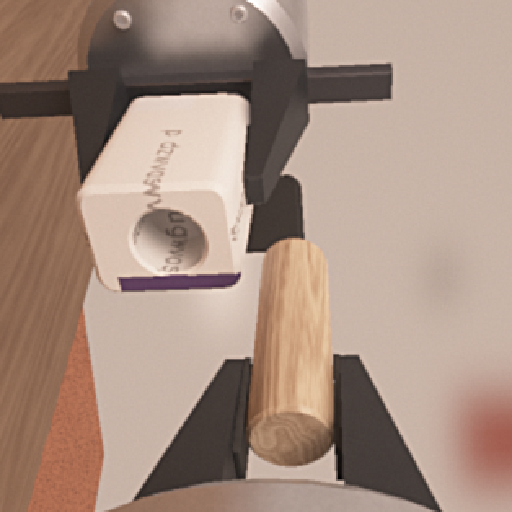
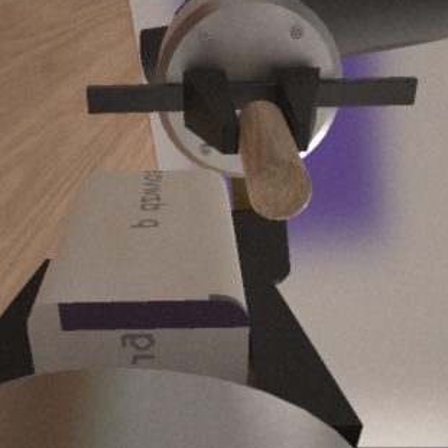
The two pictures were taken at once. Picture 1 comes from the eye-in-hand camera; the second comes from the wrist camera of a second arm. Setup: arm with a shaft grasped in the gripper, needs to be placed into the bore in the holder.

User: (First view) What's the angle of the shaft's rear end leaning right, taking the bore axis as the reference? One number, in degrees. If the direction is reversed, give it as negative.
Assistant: 1
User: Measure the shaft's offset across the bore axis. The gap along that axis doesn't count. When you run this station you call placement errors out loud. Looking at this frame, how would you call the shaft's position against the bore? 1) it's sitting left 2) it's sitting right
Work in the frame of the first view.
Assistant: 2
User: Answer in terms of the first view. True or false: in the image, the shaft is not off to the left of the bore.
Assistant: True
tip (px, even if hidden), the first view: [294, 265]
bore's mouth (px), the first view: [168, 243]
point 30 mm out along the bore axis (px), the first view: [144, 316]
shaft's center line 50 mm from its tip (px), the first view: [291, 405]
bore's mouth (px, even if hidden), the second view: [162, 221]
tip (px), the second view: [280, 192]
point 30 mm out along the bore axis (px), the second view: [165, 178]
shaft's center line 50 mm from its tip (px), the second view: [261, 132]
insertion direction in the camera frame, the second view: [-0.01, 0.49, -0.87]
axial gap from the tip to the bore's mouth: 1.3 mm
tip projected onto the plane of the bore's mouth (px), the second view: [281, 194]
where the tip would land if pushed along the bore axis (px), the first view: [295, 262]
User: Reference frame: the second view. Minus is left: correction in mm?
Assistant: -31.0 mm
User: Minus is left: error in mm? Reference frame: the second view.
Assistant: 31.0 mm
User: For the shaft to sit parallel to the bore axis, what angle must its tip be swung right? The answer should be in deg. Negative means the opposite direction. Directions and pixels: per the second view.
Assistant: 1
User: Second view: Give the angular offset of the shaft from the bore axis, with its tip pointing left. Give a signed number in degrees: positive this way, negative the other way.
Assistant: 1
